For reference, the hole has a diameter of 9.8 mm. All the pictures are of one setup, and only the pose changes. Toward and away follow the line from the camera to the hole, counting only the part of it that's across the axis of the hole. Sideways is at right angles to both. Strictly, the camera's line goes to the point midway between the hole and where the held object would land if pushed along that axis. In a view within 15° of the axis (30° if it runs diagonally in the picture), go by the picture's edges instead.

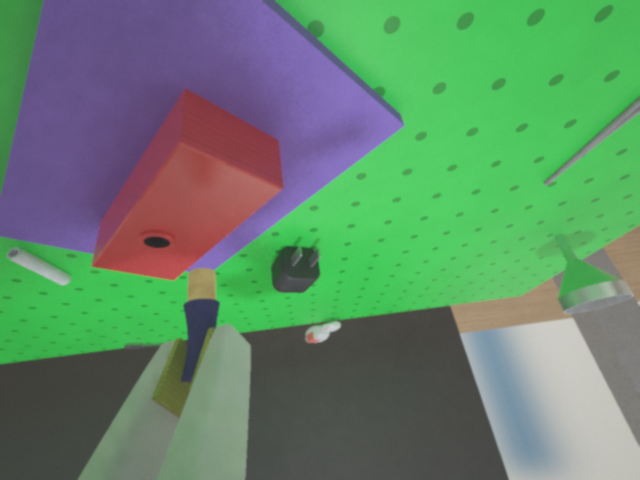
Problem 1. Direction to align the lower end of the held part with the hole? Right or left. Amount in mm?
left, 16.4 mm
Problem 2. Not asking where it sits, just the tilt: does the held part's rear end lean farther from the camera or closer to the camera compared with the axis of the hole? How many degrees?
closer, 2°
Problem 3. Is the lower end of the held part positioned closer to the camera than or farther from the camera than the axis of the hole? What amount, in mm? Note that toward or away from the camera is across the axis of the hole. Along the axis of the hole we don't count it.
closer, 15.7 mm
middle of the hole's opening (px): x=157, y=242

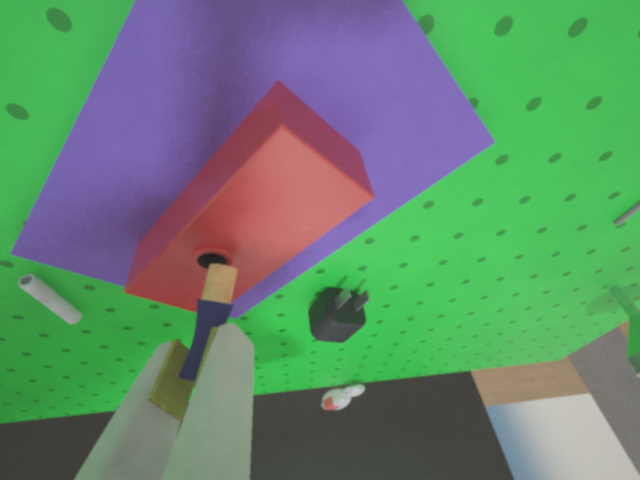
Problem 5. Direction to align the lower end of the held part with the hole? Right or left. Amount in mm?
left, 4.0 mm
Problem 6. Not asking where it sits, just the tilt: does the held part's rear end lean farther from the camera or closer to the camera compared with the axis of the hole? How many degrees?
farther, 28°
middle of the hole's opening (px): x=212, y=261

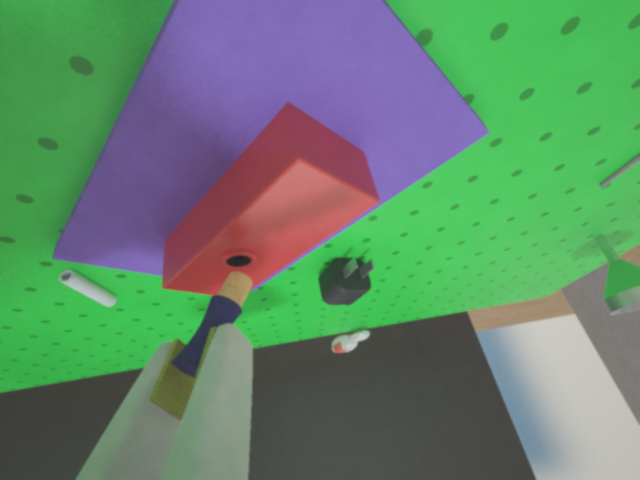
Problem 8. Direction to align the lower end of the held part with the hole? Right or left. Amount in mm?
left, 0.5 mm
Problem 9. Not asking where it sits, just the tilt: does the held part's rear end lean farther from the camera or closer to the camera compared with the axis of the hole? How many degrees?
closer, 10°
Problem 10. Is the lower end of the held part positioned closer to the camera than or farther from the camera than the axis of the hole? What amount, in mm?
closer, 1.8 mm
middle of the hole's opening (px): x=238, y=261

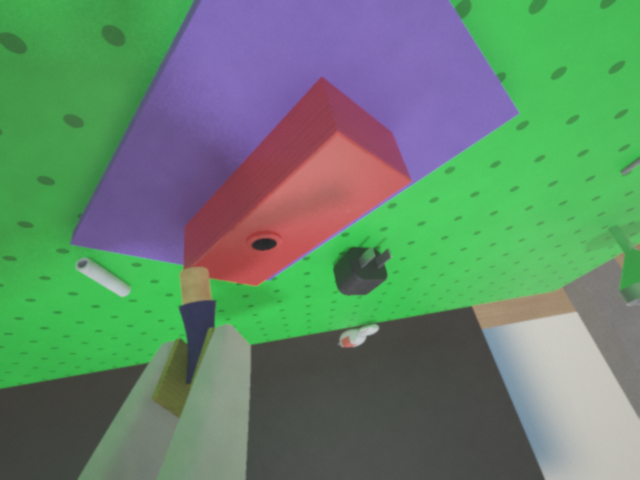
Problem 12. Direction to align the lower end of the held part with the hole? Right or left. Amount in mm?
right, 25.0 mm
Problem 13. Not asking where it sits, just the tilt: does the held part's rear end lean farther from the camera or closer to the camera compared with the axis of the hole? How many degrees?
farther, 9°
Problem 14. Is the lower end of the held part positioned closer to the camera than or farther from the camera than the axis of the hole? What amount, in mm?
closer, 0.7 mm
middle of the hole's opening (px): x=264, y=244
